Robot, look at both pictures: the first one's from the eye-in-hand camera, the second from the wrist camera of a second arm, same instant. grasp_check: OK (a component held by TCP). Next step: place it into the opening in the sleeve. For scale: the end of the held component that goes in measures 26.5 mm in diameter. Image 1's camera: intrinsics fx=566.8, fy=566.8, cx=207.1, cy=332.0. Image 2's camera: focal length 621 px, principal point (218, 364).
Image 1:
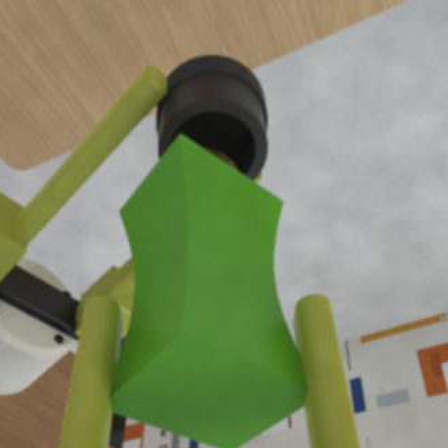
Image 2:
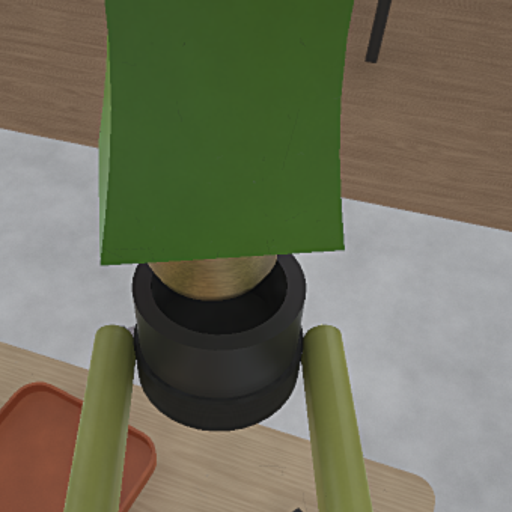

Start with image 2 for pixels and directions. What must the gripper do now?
Move the component 1.8 mm right and 4.8 mm away from the camera. Then guide it straight in.
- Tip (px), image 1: (199, 176)
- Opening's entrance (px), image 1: (212, 152)
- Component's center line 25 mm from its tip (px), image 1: (201, 224)
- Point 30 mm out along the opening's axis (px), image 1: (214, 205)
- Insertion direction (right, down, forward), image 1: [-0.01, -0.76, 0.65]
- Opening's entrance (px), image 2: (219, 282)
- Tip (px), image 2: (210, 259)
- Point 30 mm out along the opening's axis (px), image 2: (220, 165)
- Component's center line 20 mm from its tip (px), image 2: (213, 175)
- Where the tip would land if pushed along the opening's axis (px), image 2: (210, 298)
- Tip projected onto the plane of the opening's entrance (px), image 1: (199, 157)

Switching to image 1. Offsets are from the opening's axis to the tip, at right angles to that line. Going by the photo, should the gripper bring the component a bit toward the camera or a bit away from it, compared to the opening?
A bit toward the camera, 2.1 mm.

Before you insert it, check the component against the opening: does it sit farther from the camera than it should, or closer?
Farther
